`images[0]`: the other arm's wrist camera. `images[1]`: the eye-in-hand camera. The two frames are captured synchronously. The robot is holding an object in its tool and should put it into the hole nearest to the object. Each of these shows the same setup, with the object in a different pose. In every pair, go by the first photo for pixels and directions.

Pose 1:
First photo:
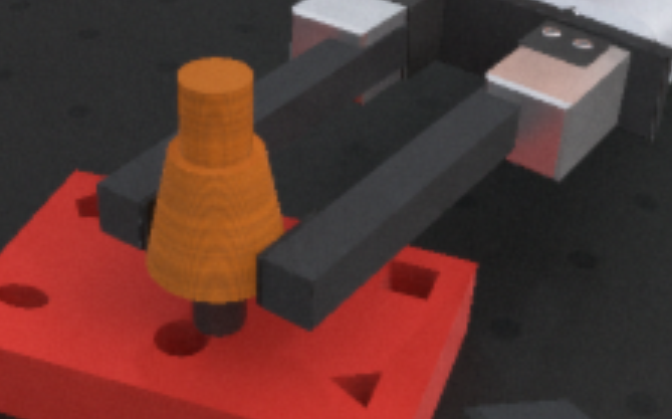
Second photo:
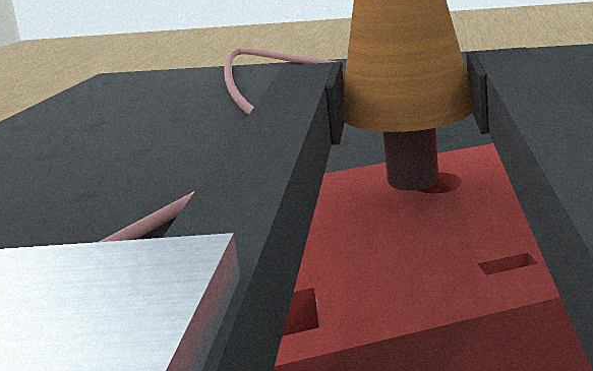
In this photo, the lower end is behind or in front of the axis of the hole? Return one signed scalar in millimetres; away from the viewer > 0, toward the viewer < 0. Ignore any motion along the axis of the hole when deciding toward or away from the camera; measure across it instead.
1.1
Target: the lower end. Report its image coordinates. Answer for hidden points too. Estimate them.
(219,320)

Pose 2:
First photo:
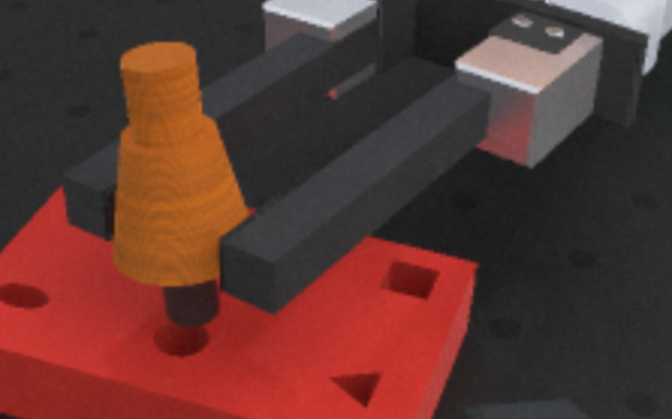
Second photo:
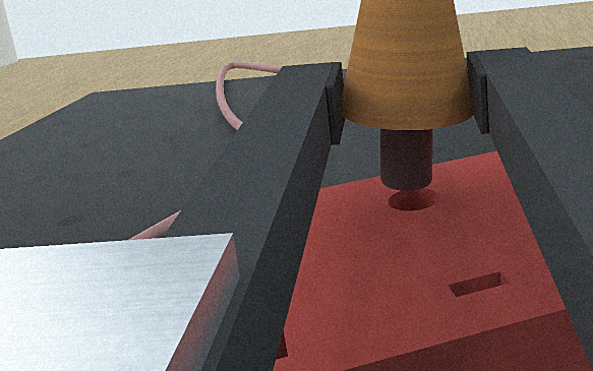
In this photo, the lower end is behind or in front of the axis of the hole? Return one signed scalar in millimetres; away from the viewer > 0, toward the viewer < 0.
1.3
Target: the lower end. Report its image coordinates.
(193,311)

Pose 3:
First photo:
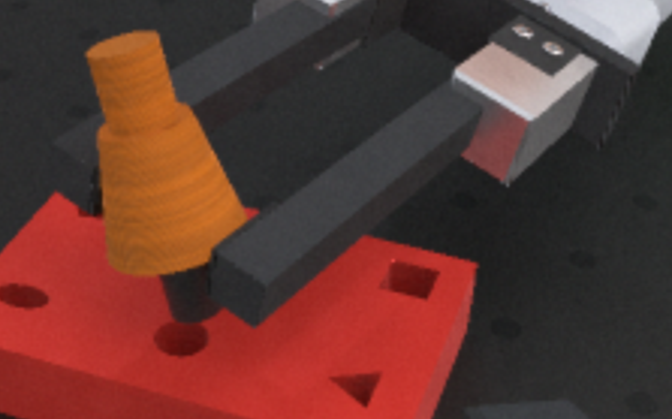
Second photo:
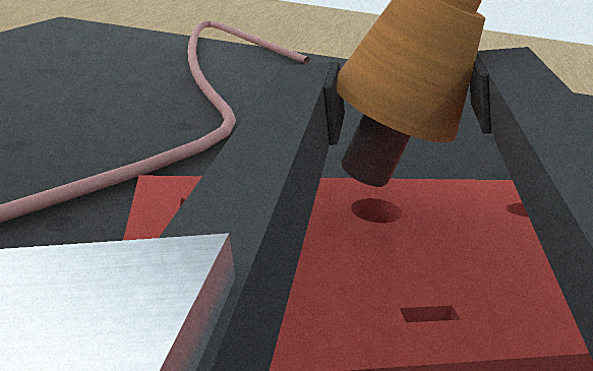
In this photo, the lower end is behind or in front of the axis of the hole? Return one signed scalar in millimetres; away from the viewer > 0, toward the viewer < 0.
-1.6
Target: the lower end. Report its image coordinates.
(198,309)

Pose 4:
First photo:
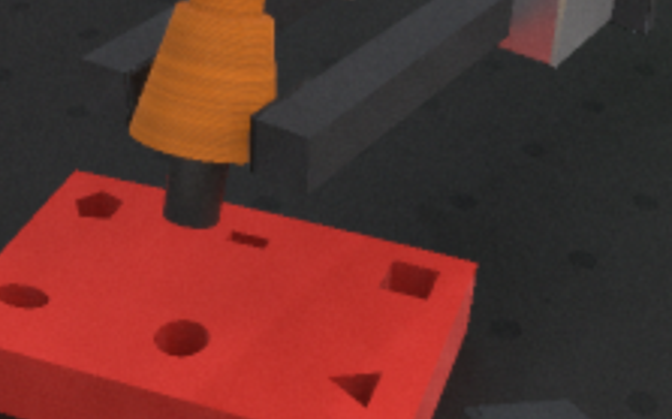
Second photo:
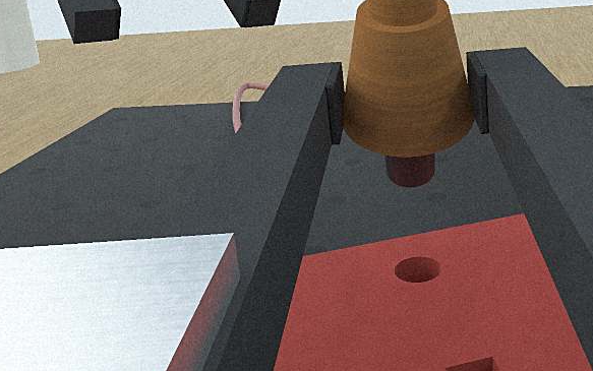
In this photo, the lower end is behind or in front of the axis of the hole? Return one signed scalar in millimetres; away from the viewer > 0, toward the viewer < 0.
3.2
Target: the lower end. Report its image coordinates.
(190,218)
